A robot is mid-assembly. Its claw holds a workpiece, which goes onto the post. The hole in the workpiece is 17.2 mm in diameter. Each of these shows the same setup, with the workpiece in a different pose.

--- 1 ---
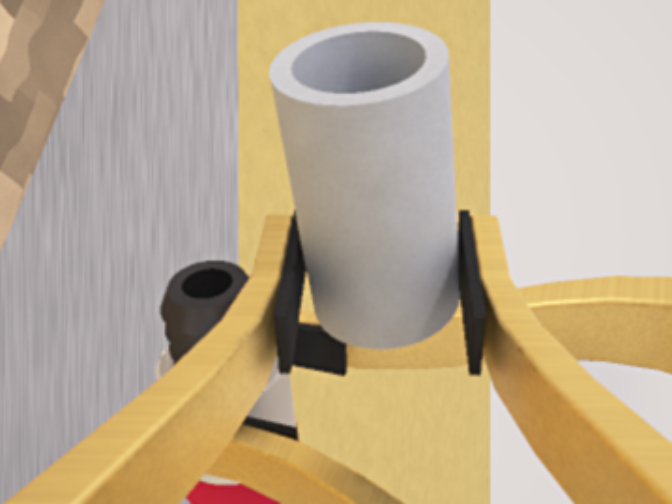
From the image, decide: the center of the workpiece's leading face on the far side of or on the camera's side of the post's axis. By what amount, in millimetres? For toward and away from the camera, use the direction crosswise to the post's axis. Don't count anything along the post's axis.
Camera's side, 11 mm

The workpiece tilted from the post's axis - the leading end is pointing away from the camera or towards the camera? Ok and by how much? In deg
Away, 3°

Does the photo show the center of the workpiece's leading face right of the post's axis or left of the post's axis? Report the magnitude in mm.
Right, 28 mm

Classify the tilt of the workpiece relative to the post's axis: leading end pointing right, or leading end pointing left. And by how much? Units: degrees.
Right, 4°
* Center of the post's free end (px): (207, 283)
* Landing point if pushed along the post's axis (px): (386, 303)

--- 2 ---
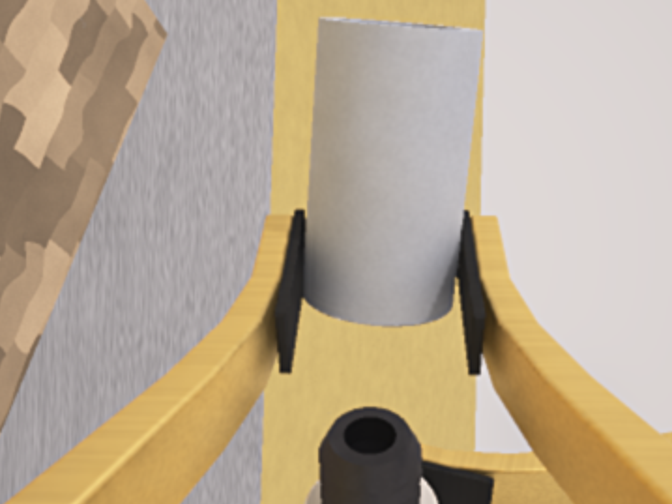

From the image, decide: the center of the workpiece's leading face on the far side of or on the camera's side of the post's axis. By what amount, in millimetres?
Far side, 7 mm

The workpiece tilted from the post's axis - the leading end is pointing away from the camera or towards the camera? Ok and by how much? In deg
Towards, 16°

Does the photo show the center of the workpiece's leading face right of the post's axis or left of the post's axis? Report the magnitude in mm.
Right, 1 mm

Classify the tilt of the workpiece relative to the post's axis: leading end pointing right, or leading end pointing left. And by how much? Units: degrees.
Left, 5°
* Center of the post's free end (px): (369, 435)
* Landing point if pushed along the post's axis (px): (377, 406)

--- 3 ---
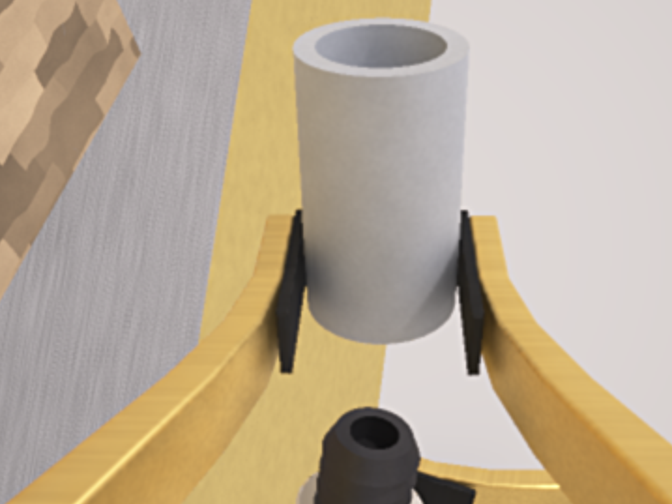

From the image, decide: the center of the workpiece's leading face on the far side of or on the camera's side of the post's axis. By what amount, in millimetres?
Far side, 2 mm

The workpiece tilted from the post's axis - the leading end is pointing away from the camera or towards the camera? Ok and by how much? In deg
Away, 5°

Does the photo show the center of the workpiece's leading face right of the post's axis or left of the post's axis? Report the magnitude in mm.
Left, 3 mm

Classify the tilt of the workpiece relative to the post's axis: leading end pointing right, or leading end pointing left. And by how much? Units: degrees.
Right, 8°
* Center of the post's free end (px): (374, 432)
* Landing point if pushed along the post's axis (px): (360, 422)

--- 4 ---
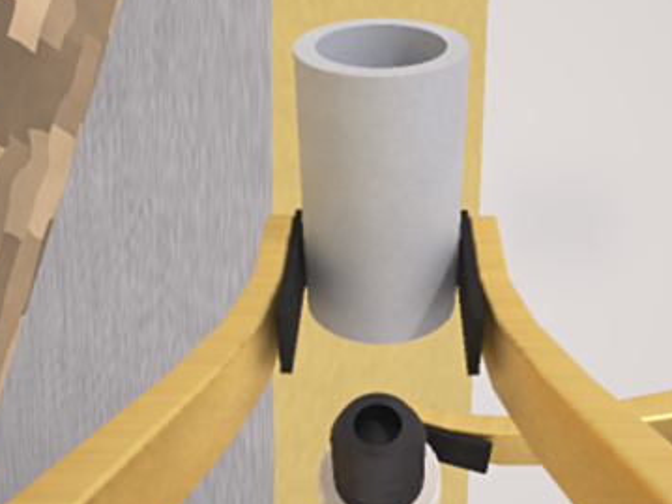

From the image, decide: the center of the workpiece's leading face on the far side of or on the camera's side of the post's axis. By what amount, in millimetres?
Far side, 6 mm

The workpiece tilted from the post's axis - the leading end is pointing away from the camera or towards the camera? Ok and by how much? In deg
Towards, 13°

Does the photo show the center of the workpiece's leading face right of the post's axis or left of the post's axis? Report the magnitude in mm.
Right, 1 mm

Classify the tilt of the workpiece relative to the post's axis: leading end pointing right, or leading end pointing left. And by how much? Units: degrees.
Left, 1°
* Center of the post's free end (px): (377, 424)
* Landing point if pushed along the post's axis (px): (382, 395)

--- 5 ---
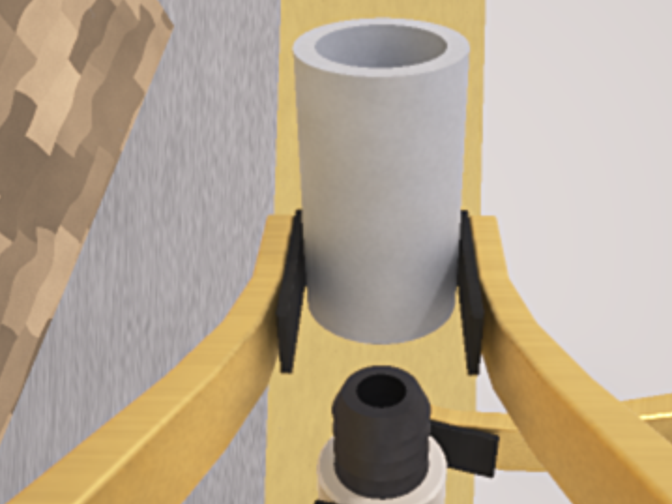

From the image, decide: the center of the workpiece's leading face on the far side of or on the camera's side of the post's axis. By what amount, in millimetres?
0 mm

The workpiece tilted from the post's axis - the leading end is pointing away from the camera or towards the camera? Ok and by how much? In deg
0°

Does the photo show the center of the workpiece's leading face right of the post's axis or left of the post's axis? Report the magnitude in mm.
0 mm

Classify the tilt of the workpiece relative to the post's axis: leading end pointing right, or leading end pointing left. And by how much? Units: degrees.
0°
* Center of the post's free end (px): (381, 390)
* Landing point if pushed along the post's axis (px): (381, 390)

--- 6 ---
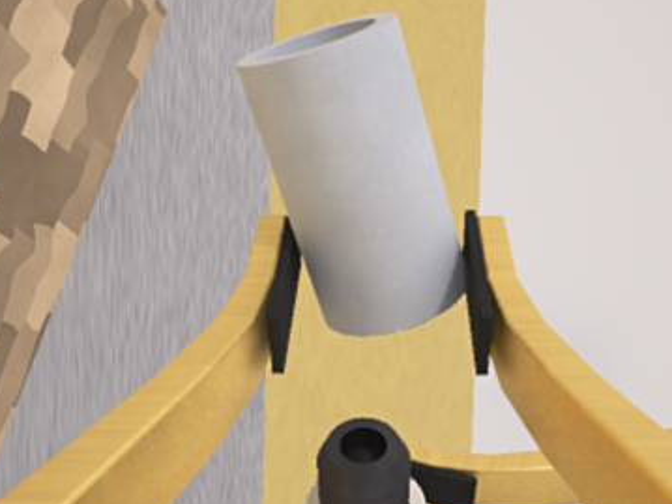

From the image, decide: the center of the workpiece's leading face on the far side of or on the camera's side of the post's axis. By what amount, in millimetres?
0 mm

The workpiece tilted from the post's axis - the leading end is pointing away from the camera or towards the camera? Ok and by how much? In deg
Towards, 14°

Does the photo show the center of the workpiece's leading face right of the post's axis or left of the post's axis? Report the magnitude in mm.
Right, 5 mm

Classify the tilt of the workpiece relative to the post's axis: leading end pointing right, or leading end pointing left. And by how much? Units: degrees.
Right, 16°
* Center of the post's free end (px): (363, 445)
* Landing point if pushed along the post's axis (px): (394, 445)

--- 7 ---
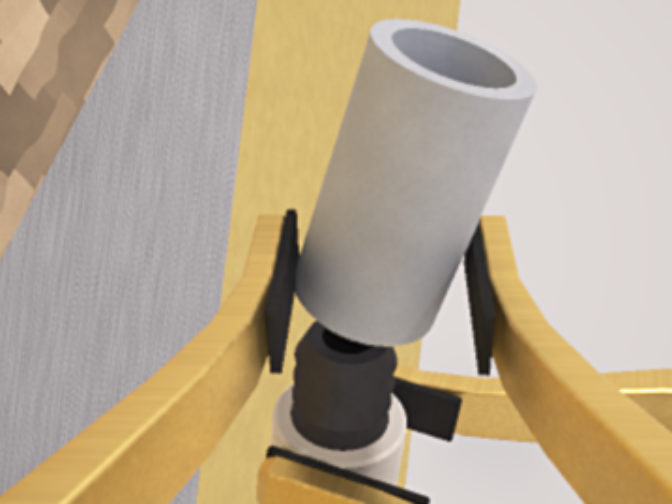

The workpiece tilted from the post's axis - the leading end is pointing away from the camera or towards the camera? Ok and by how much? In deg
0°

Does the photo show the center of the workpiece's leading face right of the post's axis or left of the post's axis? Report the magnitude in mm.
Right, 2 mm

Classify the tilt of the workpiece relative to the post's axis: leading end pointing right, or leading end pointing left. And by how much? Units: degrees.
Left, 12°
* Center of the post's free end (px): (348, 337)
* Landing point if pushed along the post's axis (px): (359, 338)

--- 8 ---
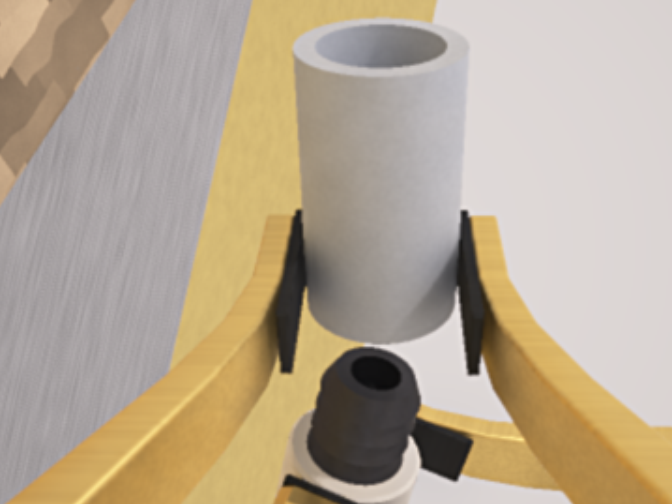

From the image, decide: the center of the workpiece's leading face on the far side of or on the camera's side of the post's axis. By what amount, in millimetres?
Far side, 2 mm

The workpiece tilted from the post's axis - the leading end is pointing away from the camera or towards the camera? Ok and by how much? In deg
Away, 3°

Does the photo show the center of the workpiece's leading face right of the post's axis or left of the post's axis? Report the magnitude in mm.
Left, 2 mm

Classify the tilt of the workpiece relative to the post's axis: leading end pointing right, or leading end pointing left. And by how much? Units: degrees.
Right, 12°
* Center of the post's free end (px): (376, 372)
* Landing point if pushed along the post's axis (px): (364, 361)
